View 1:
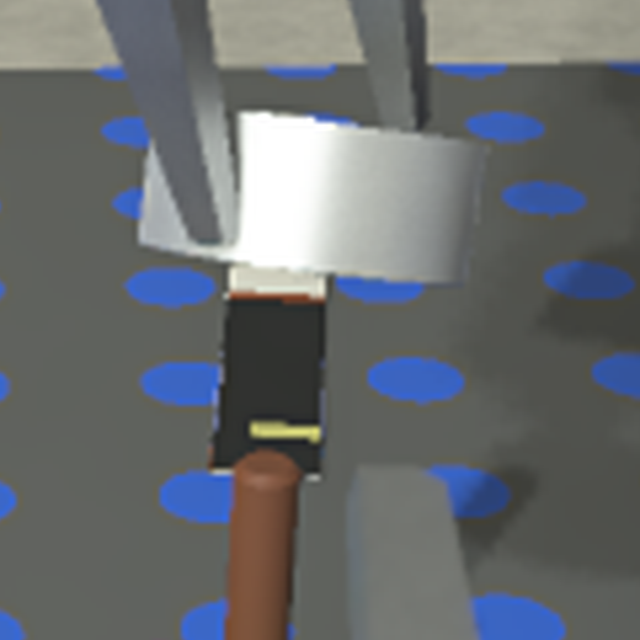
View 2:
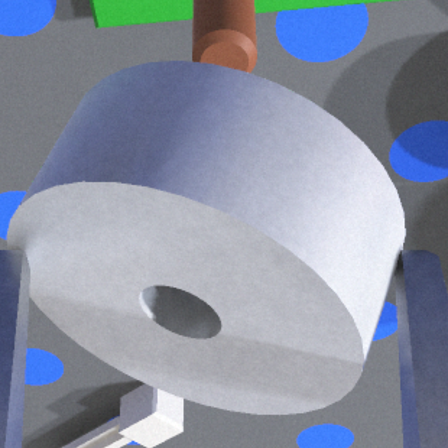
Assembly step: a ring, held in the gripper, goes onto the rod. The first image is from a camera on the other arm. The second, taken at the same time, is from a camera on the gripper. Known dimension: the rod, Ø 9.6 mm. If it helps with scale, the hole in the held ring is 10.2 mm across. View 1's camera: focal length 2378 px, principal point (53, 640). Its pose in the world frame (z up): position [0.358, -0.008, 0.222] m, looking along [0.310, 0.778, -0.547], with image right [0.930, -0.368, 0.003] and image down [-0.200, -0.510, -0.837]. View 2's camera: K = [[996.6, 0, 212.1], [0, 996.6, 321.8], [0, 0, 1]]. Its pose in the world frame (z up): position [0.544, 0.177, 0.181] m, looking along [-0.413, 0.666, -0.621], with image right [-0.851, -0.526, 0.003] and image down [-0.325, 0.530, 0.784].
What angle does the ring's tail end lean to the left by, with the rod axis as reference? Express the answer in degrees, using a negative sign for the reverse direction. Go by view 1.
-4
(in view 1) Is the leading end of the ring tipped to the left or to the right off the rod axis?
left
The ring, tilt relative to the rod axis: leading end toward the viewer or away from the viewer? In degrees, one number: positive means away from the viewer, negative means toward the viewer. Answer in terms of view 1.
-21
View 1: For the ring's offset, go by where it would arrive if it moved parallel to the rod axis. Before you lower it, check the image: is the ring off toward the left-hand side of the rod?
No
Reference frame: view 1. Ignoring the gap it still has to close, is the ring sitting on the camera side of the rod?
Yes
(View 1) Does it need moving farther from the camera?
Yes.
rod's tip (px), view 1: (267, 463)
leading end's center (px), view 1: (300, 262)
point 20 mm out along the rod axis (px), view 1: (274, 333)
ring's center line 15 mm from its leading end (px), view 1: (317, 146)
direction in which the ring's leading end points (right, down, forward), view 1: [-0.12, 0.97, 0.22]
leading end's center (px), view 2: (232, 196)
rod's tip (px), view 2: (224, 62)
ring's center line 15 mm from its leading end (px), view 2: (189, 292)
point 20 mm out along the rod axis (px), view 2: (226, 155)
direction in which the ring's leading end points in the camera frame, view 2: [0.35, -0.80, 0.49]
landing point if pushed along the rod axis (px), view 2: (229, 41)
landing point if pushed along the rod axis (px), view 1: (287, 473)
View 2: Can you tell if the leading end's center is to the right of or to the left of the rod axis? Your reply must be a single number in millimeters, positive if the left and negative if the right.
-0.7
